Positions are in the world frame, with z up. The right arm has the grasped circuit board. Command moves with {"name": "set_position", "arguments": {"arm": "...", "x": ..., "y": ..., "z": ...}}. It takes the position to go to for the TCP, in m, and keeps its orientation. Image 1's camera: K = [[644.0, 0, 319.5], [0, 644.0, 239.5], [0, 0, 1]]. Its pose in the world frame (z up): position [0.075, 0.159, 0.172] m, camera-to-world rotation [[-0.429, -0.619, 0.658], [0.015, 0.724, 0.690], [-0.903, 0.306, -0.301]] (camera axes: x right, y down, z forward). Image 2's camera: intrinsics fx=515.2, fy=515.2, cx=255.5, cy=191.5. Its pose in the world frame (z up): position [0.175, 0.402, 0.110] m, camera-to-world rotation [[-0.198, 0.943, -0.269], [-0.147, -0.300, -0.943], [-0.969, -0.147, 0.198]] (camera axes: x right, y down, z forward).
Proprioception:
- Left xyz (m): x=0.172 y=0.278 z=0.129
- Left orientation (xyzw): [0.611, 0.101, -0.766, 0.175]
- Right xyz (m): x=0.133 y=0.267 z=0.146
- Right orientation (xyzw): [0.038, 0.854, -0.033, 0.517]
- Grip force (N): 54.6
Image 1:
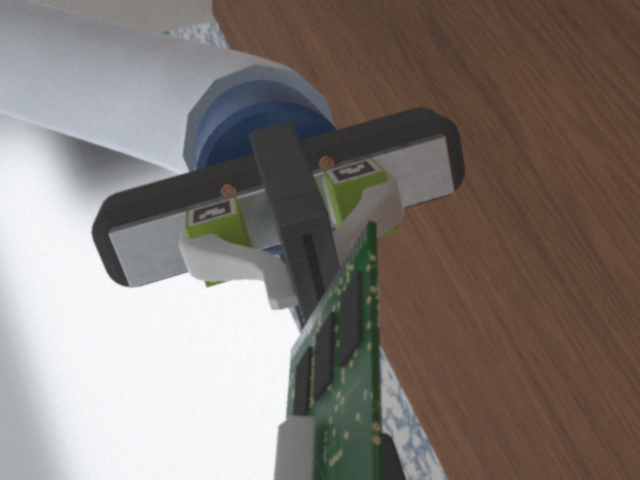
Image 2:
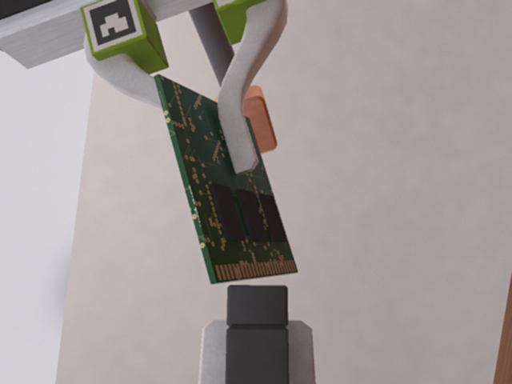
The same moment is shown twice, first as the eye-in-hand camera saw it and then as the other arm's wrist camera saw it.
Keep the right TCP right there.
{"name": "set_position", "arguments": {"arm": "right", "x": 0.133, "y": 0.267, "z": 0.146}}
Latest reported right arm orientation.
[0.038, 0.854, -0.033, 0.517]
